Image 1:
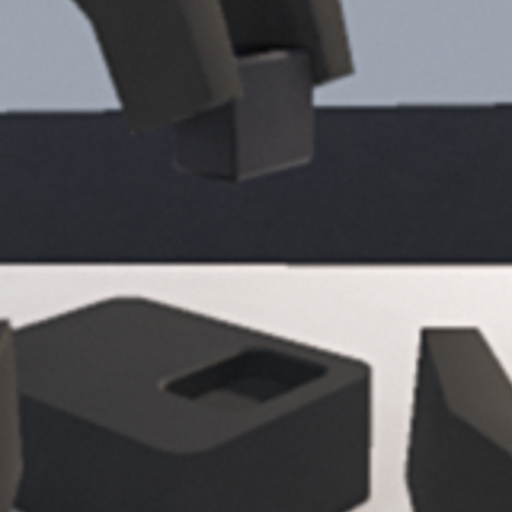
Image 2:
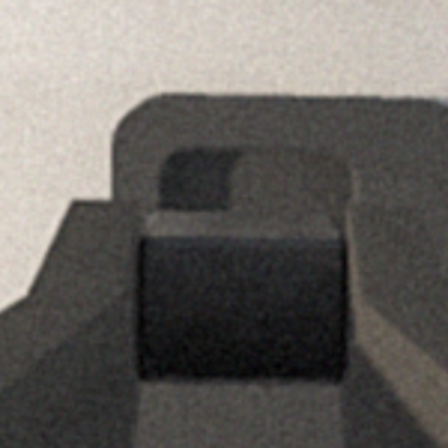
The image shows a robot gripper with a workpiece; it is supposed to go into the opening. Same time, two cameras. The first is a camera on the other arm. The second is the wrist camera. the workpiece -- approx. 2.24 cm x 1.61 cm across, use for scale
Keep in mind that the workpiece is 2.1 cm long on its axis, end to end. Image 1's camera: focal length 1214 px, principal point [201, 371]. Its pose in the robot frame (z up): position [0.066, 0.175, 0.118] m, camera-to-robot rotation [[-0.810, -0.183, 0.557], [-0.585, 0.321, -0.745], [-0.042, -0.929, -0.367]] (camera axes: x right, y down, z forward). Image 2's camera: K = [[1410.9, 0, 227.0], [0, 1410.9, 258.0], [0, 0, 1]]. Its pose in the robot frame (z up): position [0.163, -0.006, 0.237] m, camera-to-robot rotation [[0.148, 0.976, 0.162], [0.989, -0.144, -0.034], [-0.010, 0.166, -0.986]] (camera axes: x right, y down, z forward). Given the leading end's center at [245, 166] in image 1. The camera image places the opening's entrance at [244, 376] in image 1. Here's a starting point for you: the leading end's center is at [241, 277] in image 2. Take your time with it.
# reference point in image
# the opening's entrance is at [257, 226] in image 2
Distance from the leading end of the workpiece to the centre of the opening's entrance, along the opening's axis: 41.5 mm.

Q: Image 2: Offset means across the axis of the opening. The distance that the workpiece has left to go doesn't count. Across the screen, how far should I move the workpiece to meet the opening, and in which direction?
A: 2.4 mm to the right
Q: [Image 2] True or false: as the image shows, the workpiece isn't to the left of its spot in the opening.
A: False
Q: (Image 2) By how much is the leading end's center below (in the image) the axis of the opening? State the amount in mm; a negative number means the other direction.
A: 0.3
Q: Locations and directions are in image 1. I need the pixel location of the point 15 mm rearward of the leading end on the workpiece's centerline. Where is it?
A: [242, 84]
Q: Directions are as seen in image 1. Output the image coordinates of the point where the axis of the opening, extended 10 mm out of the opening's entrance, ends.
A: [243, 329]
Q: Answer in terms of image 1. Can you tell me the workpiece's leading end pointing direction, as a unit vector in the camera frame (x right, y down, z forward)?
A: [0.05, 0.93, 0.37]
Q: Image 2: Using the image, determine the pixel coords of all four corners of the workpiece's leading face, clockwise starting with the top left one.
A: [156, 217], [328, 220], [324, 337], [155, 334]
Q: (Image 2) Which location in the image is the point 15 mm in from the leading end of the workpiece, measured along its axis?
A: [241, 302]
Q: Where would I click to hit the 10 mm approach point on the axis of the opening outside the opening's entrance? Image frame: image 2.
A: [258, 236]
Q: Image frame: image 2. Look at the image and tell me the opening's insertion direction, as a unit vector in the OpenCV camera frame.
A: [0.01, -0.17, 0.99]
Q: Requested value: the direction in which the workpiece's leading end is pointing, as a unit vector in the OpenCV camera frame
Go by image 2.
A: [0.01, -0.17, 0.99]
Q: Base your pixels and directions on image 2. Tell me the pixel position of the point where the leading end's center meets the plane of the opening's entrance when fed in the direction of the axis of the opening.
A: [241, 228]
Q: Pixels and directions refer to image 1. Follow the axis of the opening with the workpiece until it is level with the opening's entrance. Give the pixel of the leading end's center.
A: [251, 372]
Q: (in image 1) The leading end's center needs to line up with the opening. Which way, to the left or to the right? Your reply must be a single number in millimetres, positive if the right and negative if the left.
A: -1.4
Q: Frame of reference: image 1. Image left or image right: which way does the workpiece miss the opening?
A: Image right
